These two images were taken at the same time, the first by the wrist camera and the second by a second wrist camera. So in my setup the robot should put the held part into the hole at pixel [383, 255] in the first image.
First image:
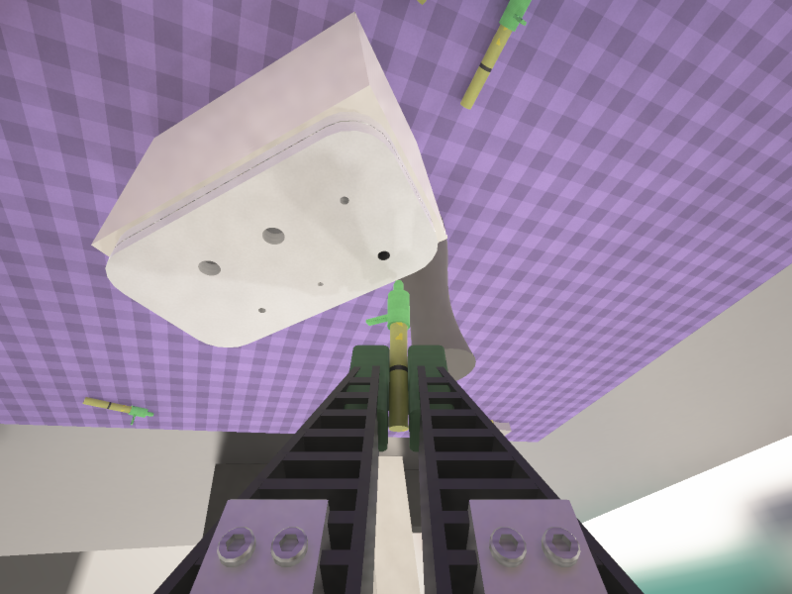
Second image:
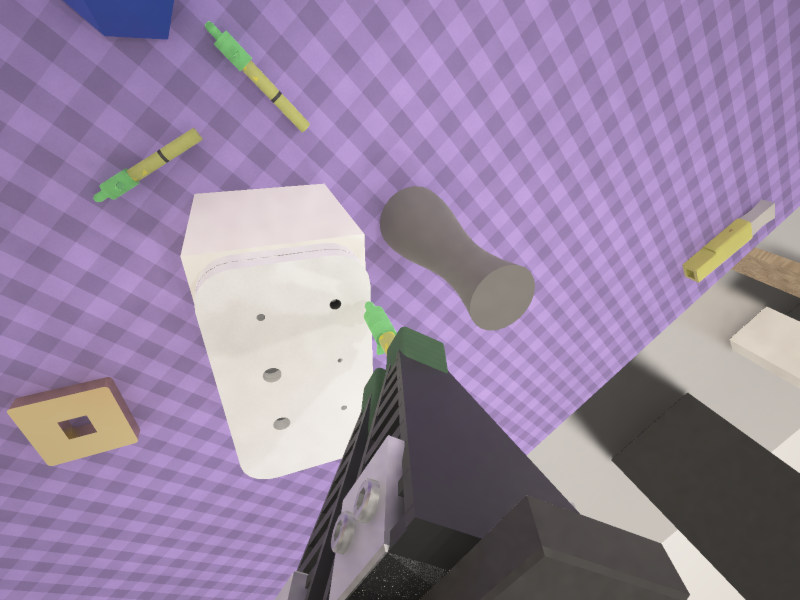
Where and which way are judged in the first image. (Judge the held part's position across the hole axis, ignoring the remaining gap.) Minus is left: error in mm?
4 mm
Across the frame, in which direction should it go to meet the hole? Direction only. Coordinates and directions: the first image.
left
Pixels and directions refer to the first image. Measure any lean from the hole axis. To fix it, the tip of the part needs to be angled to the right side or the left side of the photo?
It needs to be angled to the left side.
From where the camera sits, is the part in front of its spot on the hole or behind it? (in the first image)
behind
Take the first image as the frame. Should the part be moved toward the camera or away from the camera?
toward the camera
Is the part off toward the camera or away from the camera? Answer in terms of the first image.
away from the camera
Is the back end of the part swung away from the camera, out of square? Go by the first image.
Yes
